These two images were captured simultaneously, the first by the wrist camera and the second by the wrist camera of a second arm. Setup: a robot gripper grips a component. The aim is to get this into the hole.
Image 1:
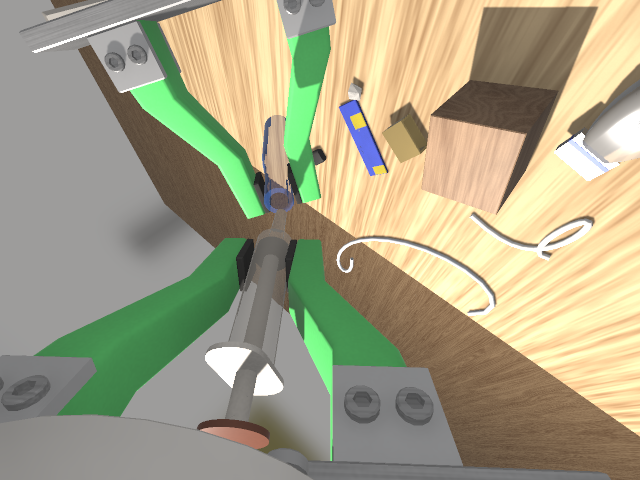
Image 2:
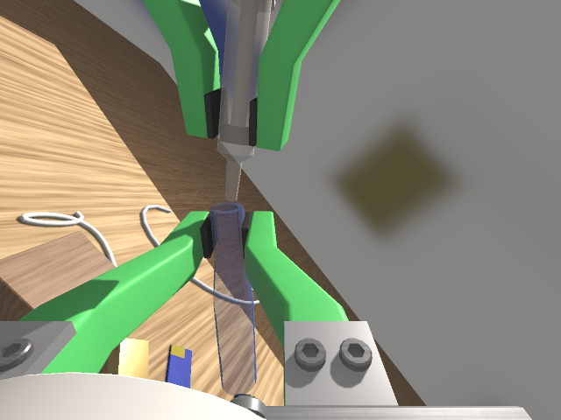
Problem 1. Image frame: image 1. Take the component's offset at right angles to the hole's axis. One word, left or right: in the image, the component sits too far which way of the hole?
right

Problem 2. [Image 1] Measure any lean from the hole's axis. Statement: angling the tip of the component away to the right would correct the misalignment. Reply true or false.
false

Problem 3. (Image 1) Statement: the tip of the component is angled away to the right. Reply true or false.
true

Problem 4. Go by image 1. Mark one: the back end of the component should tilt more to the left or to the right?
right

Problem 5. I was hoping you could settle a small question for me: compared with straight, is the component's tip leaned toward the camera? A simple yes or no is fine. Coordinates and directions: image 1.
Yes

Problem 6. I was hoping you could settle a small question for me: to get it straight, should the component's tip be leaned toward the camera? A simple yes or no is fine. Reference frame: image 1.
No

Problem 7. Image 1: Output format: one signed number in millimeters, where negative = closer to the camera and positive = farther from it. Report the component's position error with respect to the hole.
5

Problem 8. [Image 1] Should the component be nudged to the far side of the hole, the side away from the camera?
No
